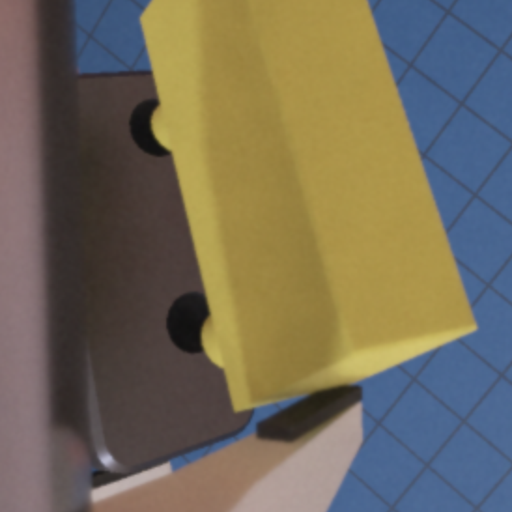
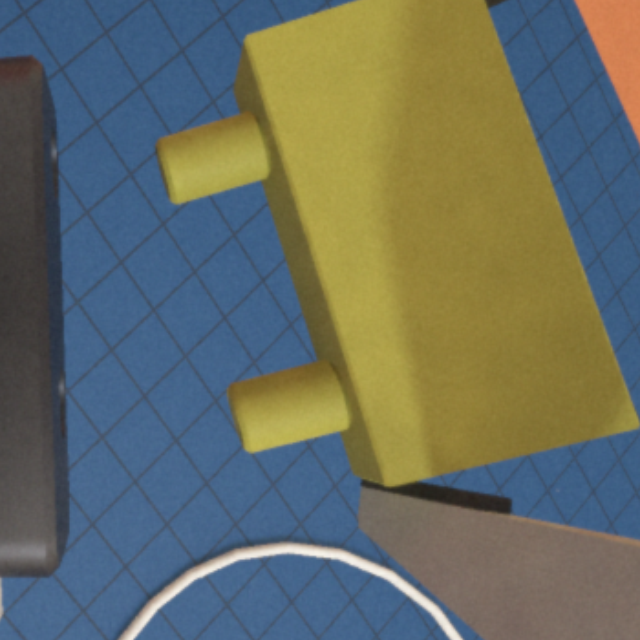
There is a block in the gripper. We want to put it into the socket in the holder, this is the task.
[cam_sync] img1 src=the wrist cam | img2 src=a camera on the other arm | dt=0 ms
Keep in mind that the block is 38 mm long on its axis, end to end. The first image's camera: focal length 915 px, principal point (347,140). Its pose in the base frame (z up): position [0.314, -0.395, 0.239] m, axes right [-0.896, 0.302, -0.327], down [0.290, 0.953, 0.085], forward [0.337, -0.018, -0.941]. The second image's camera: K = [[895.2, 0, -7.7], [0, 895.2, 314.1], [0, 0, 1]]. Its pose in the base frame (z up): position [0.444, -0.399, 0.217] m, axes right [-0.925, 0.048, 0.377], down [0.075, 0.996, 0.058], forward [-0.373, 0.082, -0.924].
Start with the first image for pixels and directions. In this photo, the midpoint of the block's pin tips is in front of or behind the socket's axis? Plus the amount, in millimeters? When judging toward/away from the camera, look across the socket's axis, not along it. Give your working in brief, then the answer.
The first image: leading end at (202,230), socket at (175,223)
The second image: leading end at (198,293), socket at (58,282)
Let g be the gap along the axis, d the offset away from the first image's camera, and s the offset downward in the first image
s ≈ 2.0 mm
In the first image it looks 3.3 mm out along the axis: 0.48 g + 0.88 d - 0.01 s = 3.3
In the second image it looks 17.0 mm out along the axis: 1.0 g + 0.07 d = 17.0
Solving: g = 17.4 mm, d = -5.7 mm
Answer: In front, 5.7 mm

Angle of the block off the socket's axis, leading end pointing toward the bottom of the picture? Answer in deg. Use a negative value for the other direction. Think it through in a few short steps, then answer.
Leading end at (202,230)
30 mm back along its center line: (308,139)
If it were straight, that would be at (328,196)
The difference has a component of 60.2 px toward the top of the picture
At about 8.57 px/mm, that's 60.2 / 8.57 = 7.0 mm
Its back end leans asin(7.0 / 30) = 13° that way, so its leading end points toward the bottom of the picture
Answer: 13

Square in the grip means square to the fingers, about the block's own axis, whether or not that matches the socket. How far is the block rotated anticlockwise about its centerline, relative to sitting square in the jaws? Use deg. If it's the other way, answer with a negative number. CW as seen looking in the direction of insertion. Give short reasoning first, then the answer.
Across its leading end, its midline runs from (171,104) to (236,369)
Square in the fingers, that would run from (173,104) to (234,369)
So it's rolled about 1° anticlockwise
Answer: 1

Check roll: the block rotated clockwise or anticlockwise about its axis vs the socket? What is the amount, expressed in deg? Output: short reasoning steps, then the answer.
Across its leading end, its midline runs from (171,104) to (236,369)
Matched to the socket, that would run from (162,104) to (246,367)
So it's rolled about 4° clockwise
Answer: Clockwise, 4 degrees
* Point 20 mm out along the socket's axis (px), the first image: (240,204)
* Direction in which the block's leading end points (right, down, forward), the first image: [-0.53, 0.43, 0.73]
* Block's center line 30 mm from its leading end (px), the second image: (449,224)
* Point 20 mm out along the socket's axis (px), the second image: (214,275)
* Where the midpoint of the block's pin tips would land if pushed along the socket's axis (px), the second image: (56,299)
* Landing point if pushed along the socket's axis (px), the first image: (147,245)
